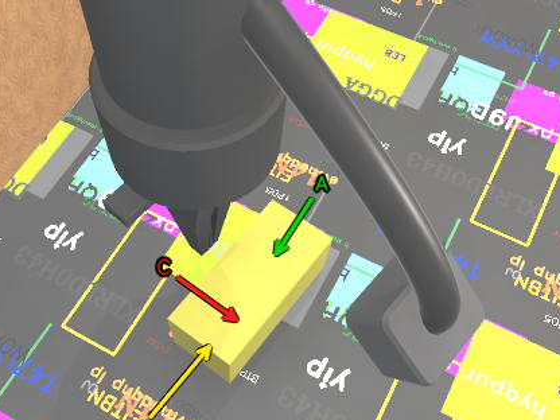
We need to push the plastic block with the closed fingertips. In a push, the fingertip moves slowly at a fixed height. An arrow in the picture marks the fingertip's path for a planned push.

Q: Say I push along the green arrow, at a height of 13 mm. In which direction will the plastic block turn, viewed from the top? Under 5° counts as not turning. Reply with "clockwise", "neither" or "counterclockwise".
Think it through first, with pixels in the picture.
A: The push goes from [311, 199] to [276, 253].
In the picture, it goes mostly down.
The center of mass is at [251, 291].
The push's line passes through the center of mass.
Pushing down, through the center of mass, slides it with almost no turn.
Answer: neither
